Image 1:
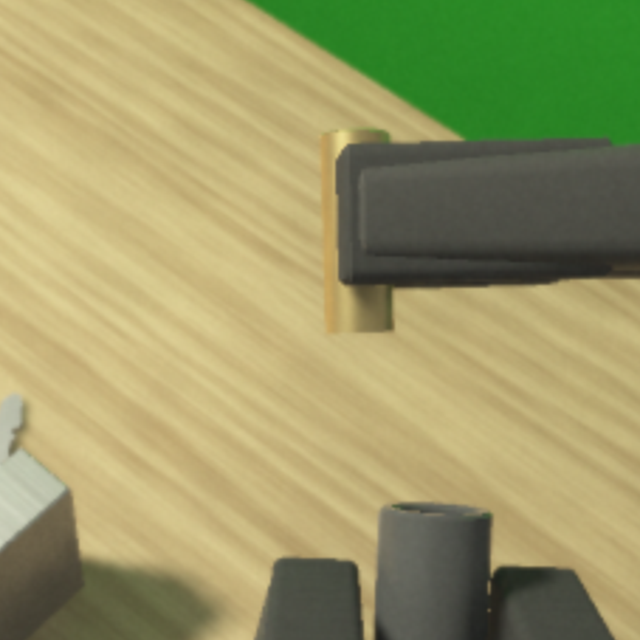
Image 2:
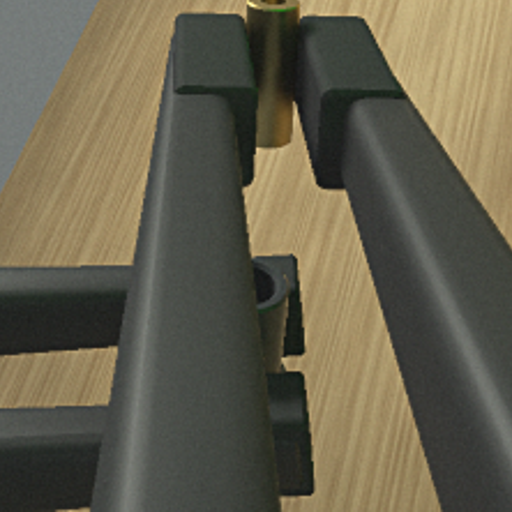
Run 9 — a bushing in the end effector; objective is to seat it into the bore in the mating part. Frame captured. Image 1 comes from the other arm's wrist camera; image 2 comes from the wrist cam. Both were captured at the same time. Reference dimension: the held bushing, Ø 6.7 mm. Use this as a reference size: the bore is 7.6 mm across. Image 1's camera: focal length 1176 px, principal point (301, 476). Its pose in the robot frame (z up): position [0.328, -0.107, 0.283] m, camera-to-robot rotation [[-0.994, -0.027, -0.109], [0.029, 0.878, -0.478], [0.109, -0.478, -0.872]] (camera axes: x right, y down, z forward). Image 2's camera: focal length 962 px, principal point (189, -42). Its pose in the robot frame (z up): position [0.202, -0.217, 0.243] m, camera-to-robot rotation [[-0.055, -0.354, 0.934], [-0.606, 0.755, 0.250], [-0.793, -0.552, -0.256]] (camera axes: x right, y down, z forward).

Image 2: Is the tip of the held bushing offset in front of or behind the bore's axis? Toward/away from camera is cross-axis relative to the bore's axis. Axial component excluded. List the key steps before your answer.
Image 2: tip at (266, 136), bore at (246, 281)
Image 1: tip at (359, 332), bore at (435, 508)
Let g be the gap along the axis, d the offset away from image 2's camera, and s the offset to the right in image 2
s ≈ 0.6 mm
In image 2 it looks 18.2 mm out along the axis: 0.78 g + 0.63 d = 18.2
In image 1 it looks -8.2 mm across the axis (right is positive): -1.0 d - 0.05 s = -8.2
Solving: g = 16.7 mm, d = 8.2 mm
=> behind
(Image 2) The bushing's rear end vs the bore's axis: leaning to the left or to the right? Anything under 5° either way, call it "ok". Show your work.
Tip at (266, 136)
10 mm back along its center line: (270, 65)
If it were straight, that would be at (273, 68)
The difference has a component of 3.3 px to the left
At about 7.87 px/mm, that's 3.3 / 7.87 = 0.4 mm
Its rear end leans asin(0.4 / 10) = 2° that way, so its tip points to the right
=> ok
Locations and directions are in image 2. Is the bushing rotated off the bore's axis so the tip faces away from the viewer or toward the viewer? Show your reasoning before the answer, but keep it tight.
If it were straight, the bushing would be seen about 59° from end-on
It's seen about 63° from end-on
Its rear end leans 63 - 59 = 4° away from the viewer, so its tip points toward the viewer
=> toward
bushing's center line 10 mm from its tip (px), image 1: (357, 228)
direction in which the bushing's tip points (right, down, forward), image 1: [0.03, 0.99, 0.13]
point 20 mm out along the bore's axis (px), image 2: (260, 147)
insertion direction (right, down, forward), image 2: [-0.06, 0.93, 0.35]
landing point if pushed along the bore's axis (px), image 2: (255, 243)
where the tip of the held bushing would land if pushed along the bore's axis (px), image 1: (352, 503)
